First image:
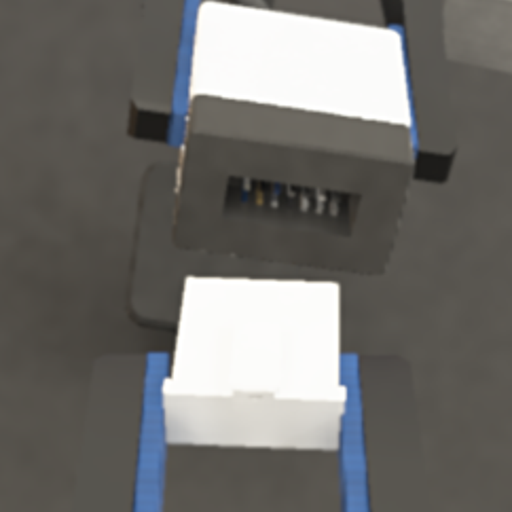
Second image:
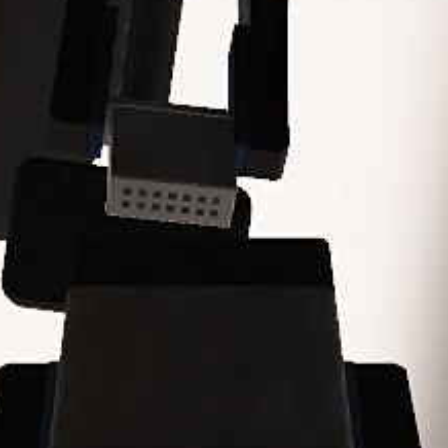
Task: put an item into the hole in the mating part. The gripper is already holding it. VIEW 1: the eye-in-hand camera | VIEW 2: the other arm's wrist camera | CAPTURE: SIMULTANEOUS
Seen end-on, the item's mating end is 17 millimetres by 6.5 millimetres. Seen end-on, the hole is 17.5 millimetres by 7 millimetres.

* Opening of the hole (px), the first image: [290, 206]
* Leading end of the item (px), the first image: [261, 302]
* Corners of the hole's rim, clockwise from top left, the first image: [228, 175], [361, 194], [350, 237], [220, 219]
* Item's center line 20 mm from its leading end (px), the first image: [253, 419]
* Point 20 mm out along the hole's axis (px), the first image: [291, 302]
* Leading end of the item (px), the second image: [171, 202]
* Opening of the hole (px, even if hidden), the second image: [201, 300]
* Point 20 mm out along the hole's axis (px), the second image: [201, 202]
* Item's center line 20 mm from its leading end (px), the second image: [169, 125]
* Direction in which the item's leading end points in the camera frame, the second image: [0.03, 0.66, -0.75]
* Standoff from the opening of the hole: 24.9 mm
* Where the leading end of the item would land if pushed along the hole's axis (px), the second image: [167, 321]
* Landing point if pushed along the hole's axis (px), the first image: [264, 181]
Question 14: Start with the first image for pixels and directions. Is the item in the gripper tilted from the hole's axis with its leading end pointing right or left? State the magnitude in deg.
Right, 2°
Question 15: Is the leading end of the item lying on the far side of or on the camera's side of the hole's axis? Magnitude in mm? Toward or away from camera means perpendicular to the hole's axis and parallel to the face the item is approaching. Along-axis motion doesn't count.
Camera's side, 4.0 mm
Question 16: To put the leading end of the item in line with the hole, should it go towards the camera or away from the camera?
Away
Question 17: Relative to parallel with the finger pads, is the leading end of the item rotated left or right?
Right
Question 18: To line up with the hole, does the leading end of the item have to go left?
No
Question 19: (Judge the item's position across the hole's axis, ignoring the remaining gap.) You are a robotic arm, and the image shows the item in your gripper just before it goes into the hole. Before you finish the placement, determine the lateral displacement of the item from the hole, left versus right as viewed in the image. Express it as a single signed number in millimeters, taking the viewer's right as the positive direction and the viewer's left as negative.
-3.4 mm
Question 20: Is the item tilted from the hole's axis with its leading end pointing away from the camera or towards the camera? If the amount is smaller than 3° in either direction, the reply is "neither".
neither
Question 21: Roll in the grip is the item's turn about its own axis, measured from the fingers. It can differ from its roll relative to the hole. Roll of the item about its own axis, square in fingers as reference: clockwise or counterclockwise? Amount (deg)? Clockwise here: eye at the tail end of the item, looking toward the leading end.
0°
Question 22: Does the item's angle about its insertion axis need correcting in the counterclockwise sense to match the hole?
No.
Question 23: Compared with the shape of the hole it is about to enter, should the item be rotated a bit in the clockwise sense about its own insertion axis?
Yes
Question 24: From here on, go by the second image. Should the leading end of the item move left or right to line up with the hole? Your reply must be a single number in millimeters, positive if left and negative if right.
-4.0
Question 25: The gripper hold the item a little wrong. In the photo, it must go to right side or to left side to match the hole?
Right side
